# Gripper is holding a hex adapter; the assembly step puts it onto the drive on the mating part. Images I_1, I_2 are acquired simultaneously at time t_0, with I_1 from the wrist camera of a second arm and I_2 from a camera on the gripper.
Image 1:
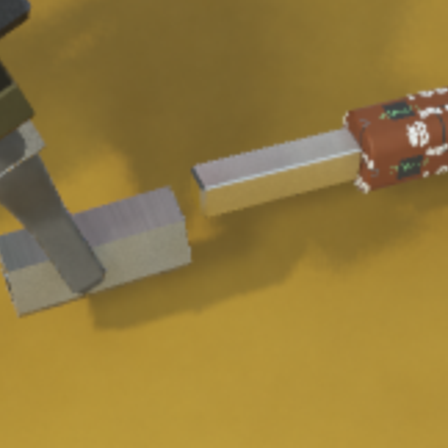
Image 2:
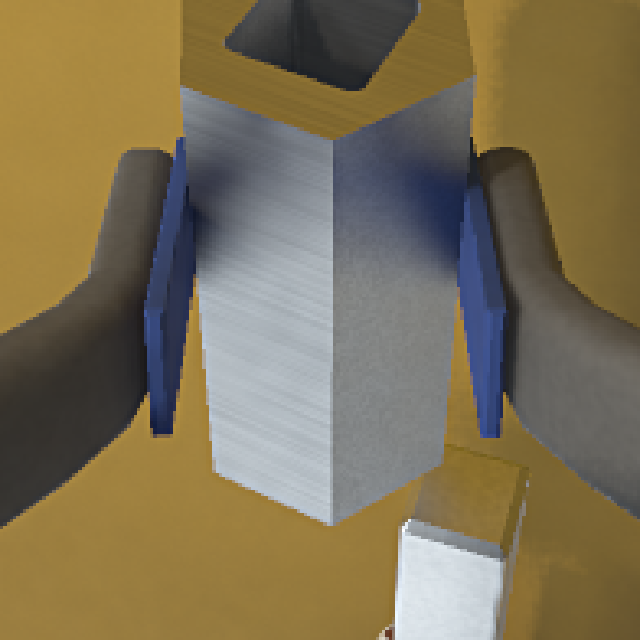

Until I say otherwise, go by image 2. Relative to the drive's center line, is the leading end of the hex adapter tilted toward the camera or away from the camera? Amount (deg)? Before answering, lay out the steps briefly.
If it were straight, the hex adapter would be seen about 33° from end-on
It's seen about 35° from end-on
Its tail end leans 35 - 33 = 2° away from the camera, so its leading end points toward the camera
=> toward, 2 degrees
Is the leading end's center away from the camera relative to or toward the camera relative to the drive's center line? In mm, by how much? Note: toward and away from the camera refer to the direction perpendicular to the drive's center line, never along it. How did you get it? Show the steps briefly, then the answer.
Image 2: leading end at (325, 414), drive at (466, 493)
Image 1: leading end at (177, 227), drive at (195, 192)
Let g be the gap along the axis, d the offset away from image 2's camera, and s the offset to the right in image 2
s ≈ -12.2 mm
In image 2 it looks 4.5 mm out along the axis: 0.5 g + 0.86 d + 0.08 s = 4.5
In image 1 it looks 6.1 mm out along the axis: 0.97 g + 0.12 d + 0.23 s = 6.1
Solving: g = 9.0 mm, d = 1.1 mm
=> away, 1.1 mm
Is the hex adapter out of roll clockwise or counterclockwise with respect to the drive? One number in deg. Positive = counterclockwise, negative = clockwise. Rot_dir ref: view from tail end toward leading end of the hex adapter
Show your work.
Across its leading end, its midline runs from (221, 369) to (434, 462)
Matched to the drive, that would run from (213, 384) to (441, 446)
So it's rolled about 9° clockwise
=> -9
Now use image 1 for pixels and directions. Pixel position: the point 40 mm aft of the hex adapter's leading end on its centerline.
(17, 275)
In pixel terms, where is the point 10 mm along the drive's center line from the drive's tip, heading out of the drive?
(157, 202)
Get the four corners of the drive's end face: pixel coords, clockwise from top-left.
(190, 170), (201, 190), (201, 215), (190, 195)
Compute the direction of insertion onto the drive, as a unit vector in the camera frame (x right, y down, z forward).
[0.95, -0.28, 0.15]
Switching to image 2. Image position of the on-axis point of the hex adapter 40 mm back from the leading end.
(324, 54)
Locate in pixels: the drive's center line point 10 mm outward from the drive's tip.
(473, 429)
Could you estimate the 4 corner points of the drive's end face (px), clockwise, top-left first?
(433, 442), (522, 466), (501, 547), (409, 520)
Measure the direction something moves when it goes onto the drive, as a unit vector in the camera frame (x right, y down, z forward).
[0.02, 0.71, 0.71]
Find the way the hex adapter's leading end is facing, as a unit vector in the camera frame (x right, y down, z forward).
[0.02, 0.74, 0.68]
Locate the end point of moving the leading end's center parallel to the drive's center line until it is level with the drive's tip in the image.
(325, 471)
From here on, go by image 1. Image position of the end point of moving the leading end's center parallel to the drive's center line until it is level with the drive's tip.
(212, 218)
